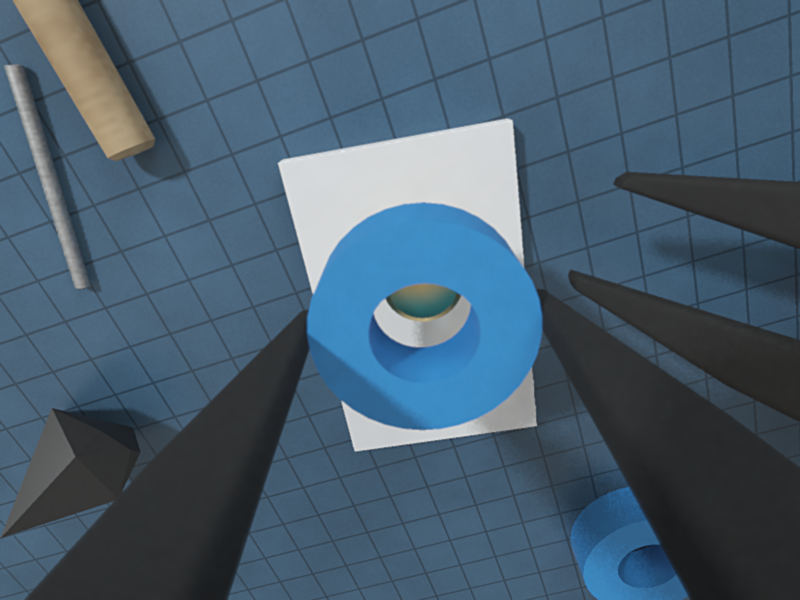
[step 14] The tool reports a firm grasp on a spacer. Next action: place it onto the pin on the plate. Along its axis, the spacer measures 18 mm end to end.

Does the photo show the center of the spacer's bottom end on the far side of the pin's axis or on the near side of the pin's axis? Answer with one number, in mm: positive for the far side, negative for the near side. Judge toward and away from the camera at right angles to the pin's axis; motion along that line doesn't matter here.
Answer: 1.1
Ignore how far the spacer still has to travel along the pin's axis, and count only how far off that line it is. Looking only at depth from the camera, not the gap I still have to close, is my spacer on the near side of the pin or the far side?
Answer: It's on the far side.
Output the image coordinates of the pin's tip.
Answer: [423, 287]
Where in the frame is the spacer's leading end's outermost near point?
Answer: [411, 202]
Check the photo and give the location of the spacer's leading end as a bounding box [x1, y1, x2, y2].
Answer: [319, 202, 524, 390]
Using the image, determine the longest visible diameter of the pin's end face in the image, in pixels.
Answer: 68
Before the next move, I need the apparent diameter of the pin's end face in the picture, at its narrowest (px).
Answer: 63
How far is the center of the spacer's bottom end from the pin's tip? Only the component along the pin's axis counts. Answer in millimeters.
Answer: 8.6 mm
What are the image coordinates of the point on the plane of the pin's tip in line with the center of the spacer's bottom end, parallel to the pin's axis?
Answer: [420, 291]
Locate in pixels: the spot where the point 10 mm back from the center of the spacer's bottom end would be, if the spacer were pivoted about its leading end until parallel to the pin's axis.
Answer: [423, 320]
